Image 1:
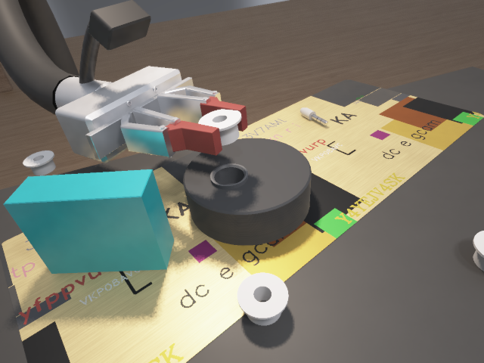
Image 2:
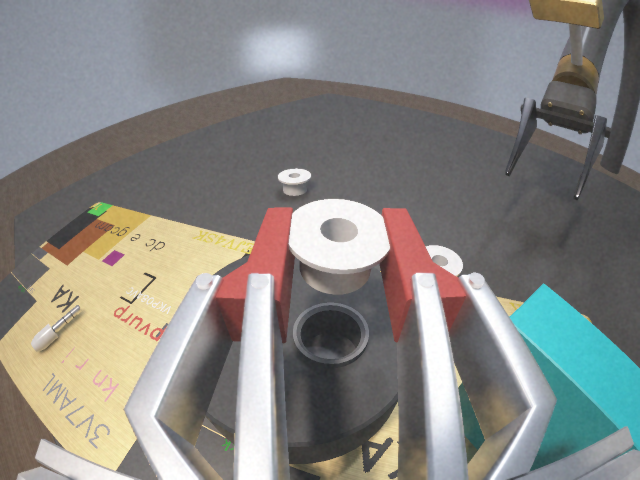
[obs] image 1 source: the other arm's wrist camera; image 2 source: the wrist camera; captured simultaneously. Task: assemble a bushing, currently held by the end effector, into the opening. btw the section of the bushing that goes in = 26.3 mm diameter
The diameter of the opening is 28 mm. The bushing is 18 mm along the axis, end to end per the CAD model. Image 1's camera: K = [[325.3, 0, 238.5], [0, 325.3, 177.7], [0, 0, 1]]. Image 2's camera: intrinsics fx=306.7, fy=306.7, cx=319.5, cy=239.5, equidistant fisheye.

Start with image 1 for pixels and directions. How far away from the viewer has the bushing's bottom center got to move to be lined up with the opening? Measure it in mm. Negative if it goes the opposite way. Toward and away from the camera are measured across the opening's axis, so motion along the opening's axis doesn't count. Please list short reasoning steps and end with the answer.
Image 1: bottom at (224, 137), opening at (228, 174)
Image 2: bottom at (335, 266), opening at (331, 331)
Let g be the gap along the axis, d the offset away from image 1's camera, and s the offset to the right in image 1
s ≈ 0.2 mm
In image 1 it looks 31.5 mm out along the axis: 0.81 g + 0.59 d = 31.5
In image 2 it looks 23.7 mm out along the axis: 0.58 g - 0.52 d + 0.62 s = 23.7
Solving: g = 39.7 mm, d = -1.1 mm
So: 1.1

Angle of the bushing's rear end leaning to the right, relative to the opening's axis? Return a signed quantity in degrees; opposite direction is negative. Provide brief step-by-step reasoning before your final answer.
Bottom at (224, 137)
10 mm back along its center line: (221, 127)
If it were straight, that would be at (222, 126)
The difference has a component of 1.1 px to the left
At about 1.21 px/mm, that's 1.1 / 1.21 = 0.9 mm
Its rear end leans asin(0.9 / 10) = 5° that way, so its bottom points to the right
So: -5
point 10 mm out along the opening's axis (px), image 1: (227, 165)
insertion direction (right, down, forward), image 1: [0.09, 0.80, 0.60]
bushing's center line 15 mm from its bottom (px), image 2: (338, 235)
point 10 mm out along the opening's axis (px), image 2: (331, 317)
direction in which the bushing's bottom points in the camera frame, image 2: [-0.04, 0.74, 0.67]
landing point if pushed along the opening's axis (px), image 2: (332, 329)
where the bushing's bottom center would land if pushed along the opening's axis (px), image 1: (229, 174)
